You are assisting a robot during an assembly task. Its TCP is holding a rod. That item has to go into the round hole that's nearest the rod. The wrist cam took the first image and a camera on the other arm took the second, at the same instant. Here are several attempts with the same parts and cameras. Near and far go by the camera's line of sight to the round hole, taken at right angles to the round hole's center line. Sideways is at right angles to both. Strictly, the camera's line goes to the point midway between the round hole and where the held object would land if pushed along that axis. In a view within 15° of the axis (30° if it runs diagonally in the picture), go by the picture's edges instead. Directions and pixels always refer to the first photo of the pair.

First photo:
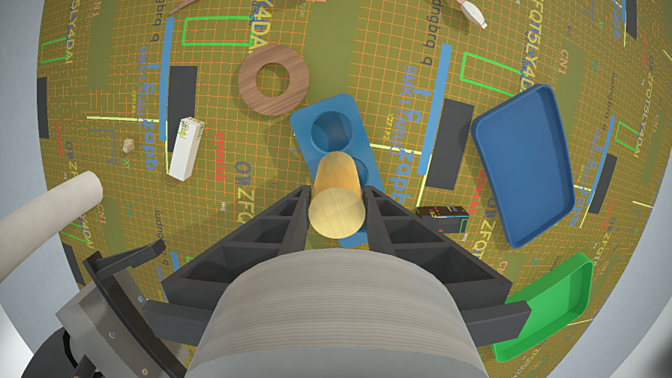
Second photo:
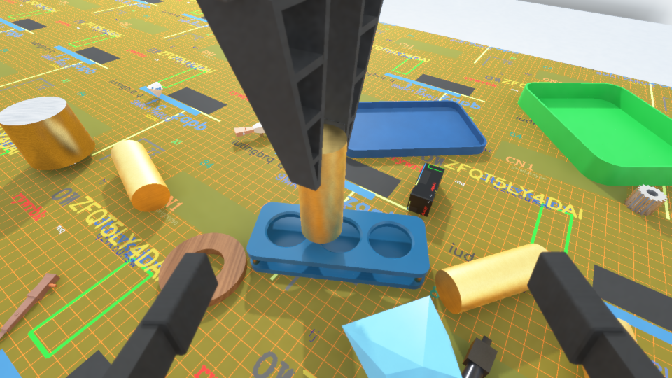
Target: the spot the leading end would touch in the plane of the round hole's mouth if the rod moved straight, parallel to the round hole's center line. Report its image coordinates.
(337, 165)

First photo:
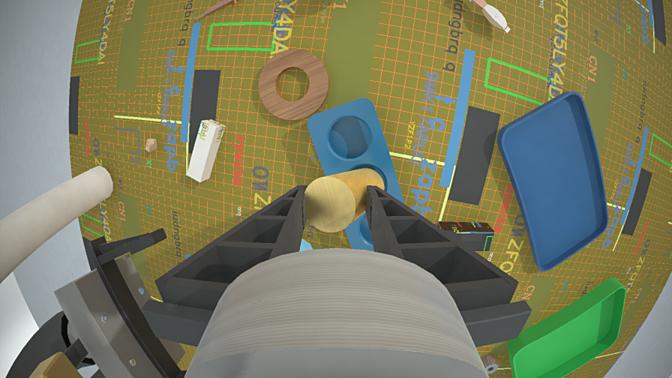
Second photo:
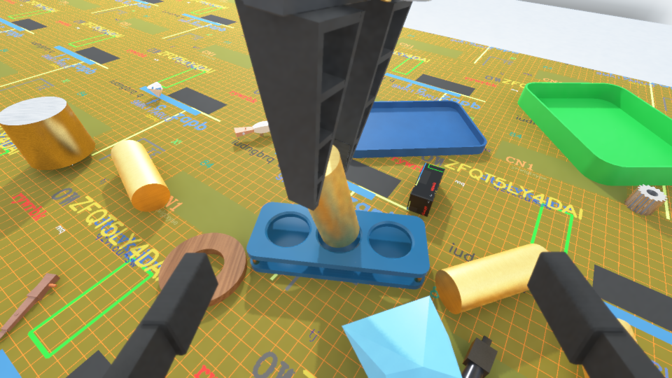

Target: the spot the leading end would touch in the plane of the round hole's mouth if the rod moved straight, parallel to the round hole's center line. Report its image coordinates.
(365, 185)

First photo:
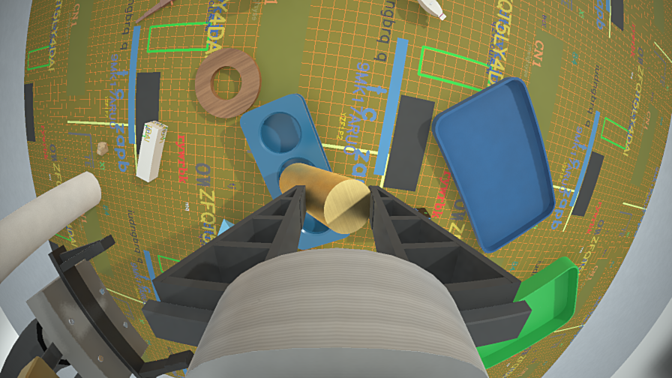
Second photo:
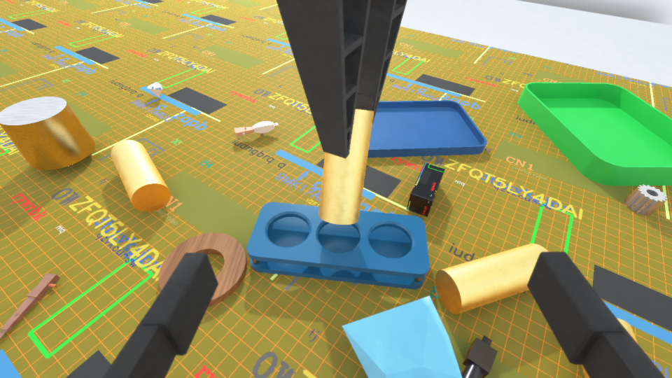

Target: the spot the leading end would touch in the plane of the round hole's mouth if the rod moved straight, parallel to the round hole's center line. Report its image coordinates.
(300, 175)

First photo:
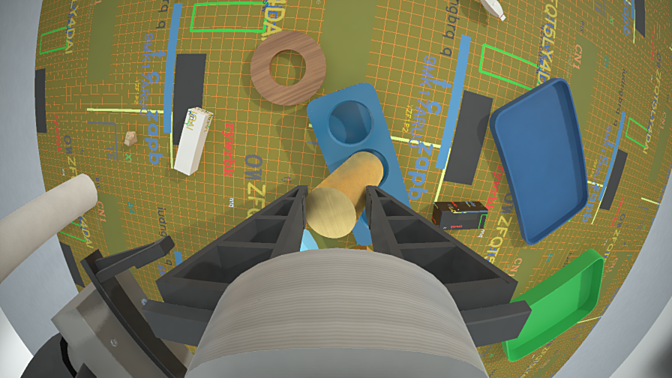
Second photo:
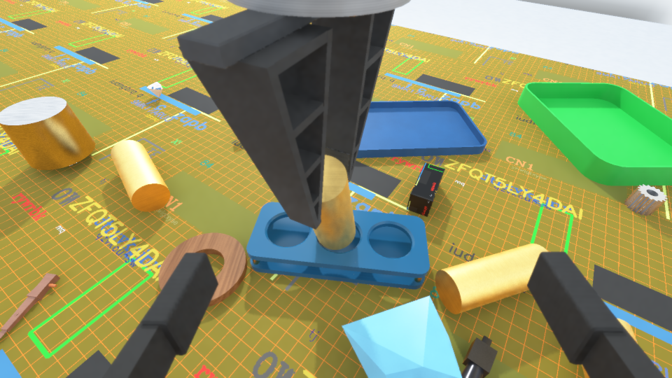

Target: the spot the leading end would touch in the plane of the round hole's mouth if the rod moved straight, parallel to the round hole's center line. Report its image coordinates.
(363, 168)

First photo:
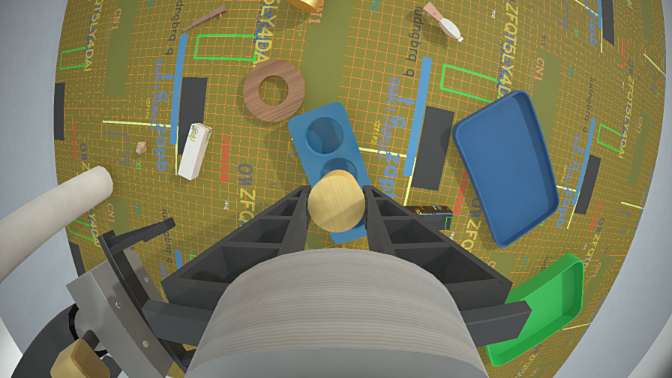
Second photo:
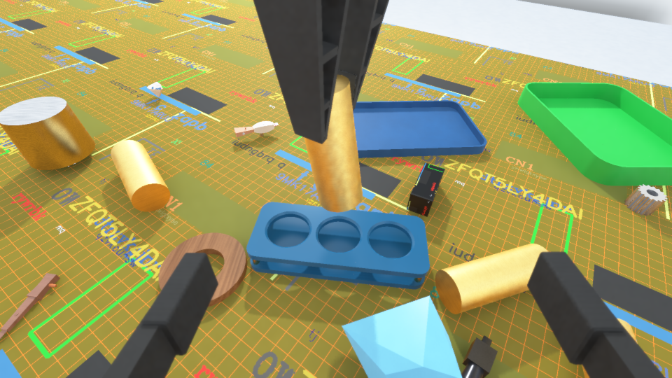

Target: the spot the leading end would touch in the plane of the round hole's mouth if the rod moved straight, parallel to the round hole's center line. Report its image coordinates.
(338, 176)

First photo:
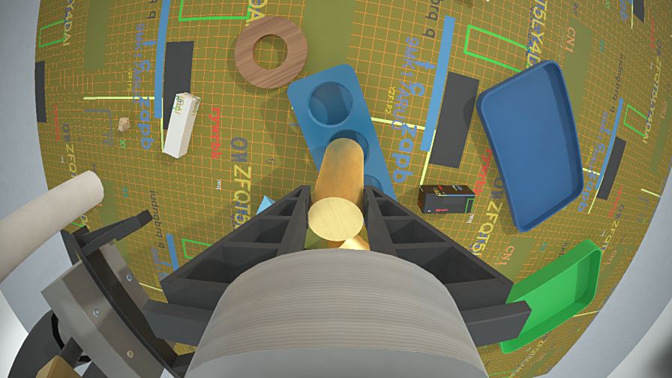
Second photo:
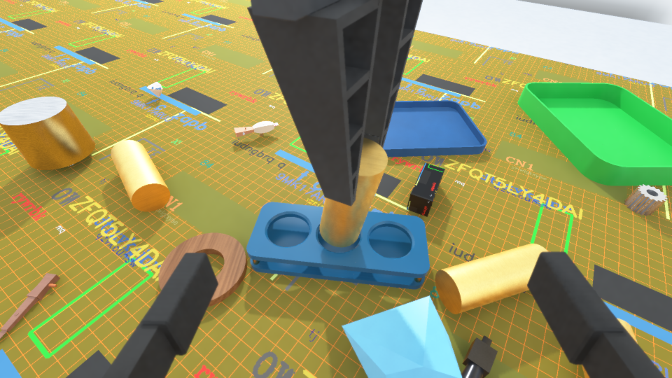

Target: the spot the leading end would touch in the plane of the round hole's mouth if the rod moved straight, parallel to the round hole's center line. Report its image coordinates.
(344, 152)
